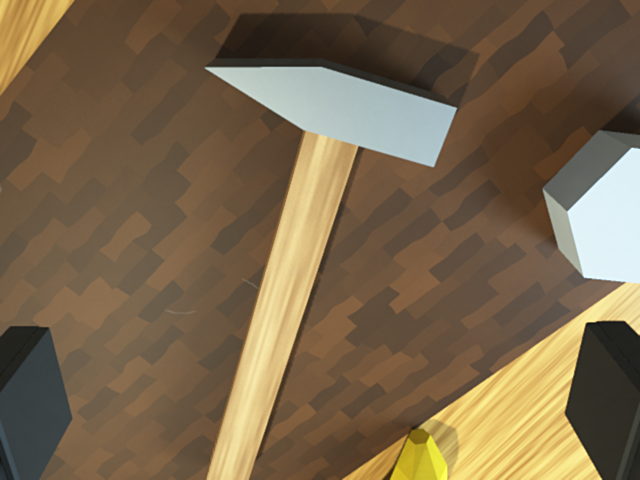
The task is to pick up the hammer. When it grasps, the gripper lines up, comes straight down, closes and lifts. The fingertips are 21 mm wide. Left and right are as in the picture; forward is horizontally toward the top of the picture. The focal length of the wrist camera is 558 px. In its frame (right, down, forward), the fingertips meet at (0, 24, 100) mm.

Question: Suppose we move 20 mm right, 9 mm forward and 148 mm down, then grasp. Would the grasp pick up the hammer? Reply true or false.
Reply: true
